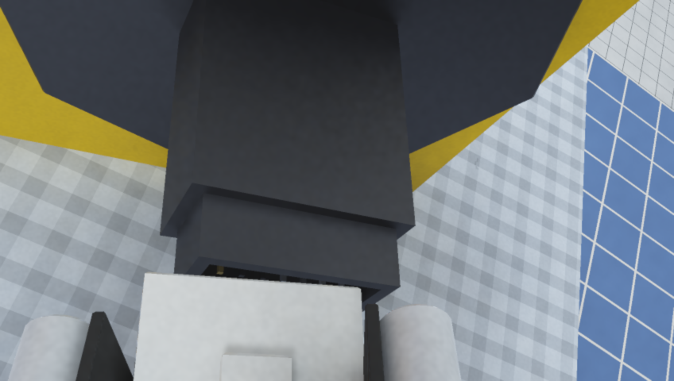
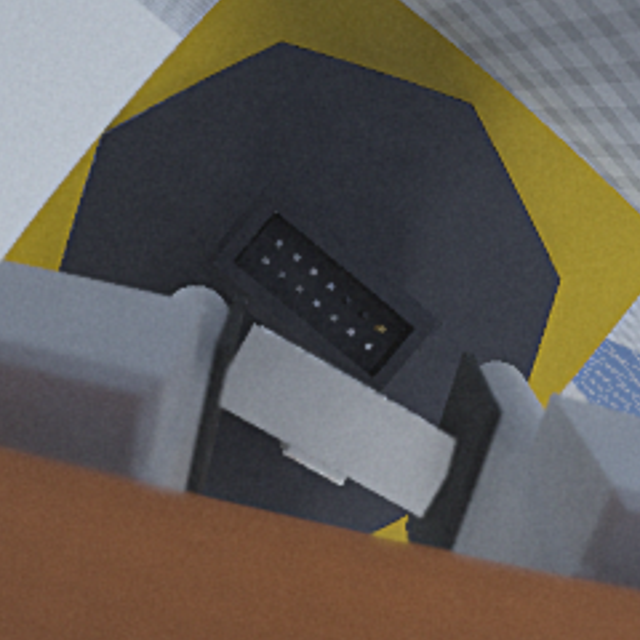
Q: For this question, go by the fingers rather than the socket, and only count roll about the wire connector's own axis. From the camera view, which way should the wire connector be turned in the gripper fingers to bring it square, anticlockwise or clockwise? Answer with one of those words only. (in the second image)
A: anticlockwise

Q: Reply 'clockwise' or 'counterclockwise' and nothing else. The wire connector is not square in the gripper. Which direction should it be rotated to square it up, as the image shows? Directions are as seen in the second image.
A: counterclockwise

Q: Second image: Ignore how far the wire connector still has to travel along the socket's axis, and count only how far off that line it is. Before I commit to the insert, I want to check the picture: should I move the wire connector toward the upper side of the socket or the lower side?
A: Move it toward the upper side in the picture.

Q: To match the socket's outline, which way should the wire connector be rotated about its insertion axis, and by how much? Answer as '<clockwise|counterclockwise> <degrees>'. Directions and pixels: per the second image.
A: clockwise 10

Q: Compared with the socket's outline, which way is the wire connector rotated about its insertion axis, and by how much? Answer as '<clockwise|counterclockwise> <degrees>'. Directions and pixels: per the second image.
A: counterclockwise 10

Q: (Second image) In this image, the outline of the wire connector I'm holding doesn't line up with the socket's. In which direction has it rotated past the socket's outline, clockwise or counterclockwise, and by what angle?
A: Counterclockwise, 10°.
